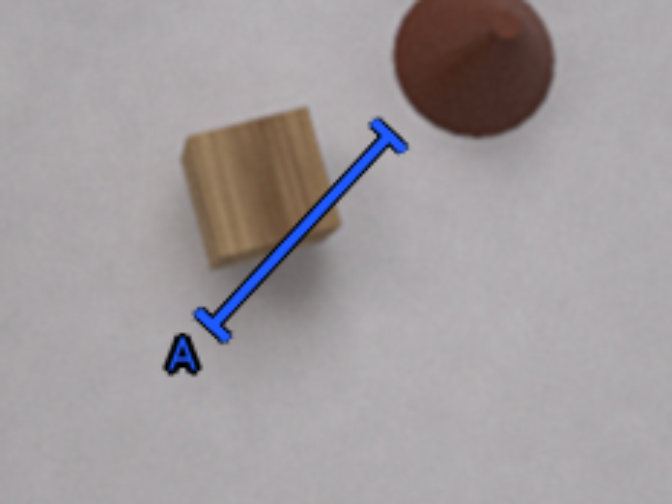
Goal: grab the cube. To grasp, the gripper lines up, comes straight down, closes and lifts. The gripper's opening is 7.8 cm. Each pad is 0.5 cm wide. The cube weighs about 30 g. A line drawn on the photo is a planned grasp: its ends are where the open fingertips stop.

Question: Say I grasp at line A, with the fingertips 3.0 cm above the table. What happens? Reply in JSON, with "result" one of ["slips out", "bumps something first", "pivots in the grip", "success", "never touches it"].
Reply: {"result": "slips out"}
